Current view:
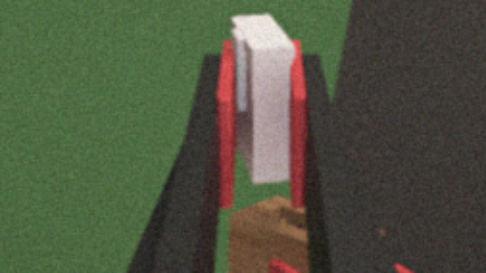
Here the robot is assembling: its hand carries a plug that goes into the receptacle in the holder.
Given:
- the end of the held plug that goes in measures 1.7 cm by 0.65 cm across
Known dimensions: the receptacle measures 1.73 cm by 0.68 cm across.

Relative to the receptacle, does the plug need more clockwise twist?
No.

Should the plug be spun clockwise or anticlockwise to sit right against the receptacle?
anticlockwise

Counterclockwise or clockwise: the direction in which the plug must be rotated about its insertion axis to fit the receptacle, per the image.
counterclockwise

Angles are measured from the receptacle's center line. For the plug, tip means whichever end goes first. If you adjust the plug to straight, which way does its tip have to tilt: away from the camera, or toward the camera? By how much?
Toward the camera, 8 degrees

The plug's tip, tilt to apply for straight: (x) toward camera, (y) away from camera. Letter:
x

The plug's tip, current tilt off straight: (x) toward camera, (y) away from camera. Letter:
y

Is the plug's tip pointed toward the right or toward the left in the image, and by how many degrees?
Toward the right, 3°

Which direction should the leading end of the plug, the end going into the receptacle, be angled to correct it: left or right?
left

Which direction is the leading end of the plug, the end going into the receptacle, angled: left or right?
right

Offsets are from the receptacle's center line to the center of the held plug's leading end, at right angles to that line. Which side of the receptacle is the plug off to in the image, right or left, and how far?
Left, 9.1 mm

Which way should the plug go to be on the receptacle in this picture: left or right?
right

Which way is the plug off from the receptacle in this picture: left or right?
left

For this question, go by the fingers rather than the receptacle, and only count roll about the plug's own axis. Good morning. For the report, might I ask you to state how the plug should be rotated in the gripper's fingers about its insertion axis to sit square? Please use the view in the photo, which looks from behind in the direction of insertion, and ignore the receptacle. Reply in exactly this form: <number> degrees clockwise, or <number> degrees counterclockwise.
12 degrees clockwise

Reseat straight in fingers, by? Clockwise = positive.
+12°

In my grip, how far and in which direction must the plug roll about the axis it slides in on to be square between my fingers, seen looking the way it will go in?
12° clockwise

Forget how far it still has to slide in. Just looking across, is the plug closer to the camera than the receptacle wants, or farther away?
closer

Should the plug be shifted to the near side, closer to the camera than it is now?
No

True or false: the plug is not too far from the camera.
True
